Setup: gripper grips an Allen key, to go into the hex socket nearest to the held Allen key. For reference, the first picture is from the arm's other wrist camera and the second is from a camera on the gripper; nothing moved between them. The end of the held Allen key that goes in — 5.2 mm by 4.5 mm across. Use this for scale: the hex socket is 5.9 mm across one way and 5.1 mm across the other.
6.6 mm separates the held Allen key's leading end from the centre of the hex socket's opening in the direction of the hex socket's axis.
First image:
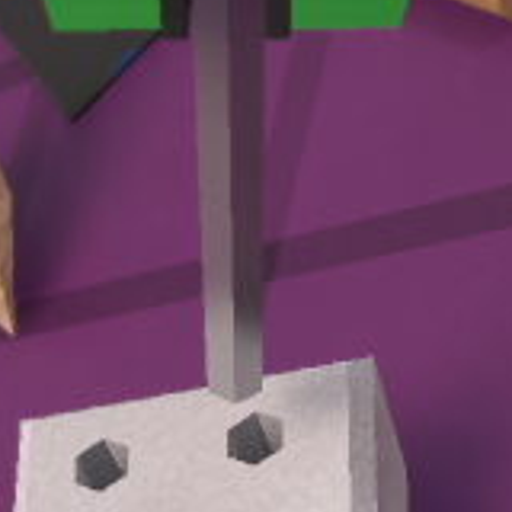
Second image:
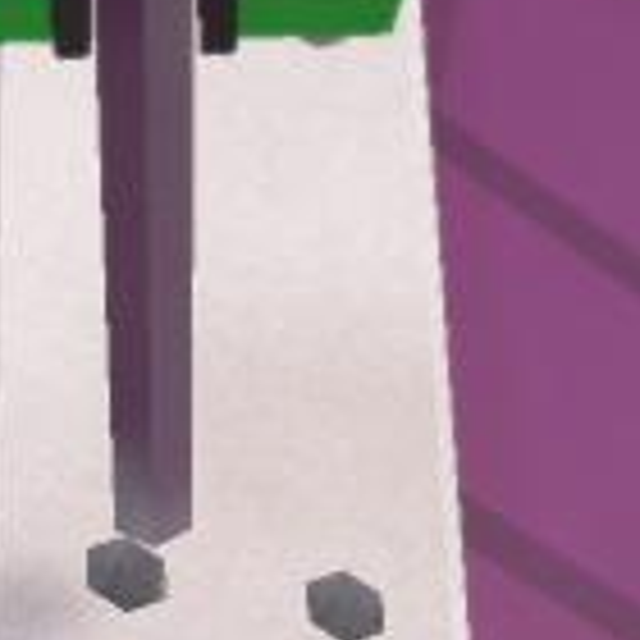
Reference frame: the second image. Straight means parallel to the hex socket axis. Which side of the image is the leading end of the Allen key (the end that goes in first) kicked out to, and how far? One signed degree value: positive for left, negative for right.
-15°
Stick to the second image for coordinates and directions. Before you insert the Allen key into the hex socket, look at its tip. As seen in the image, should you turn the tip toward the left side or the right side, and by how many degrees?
The left side, 15 degrees
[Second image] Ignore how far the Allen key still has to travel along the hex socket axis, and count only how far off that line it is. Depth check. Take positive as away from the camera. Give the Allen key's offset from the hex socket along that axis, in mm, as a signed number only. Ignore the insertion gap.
-0.8
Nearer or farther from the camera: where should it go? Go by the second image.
farther
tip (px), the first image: x=235, y=381
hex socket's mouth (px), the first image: x=255, y=438
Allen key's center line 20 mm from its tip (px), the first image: x=231, y=197
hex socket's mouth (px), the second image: x=126, y=573
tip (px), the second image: x=152, y=515
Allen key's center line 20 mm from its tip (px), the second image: x=148, y=249
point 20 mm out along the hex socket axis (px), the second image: x=214, y=339
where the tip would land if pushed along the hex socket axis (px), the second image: x=126, y=585
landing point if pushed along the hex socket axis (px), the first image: x=255, y=430
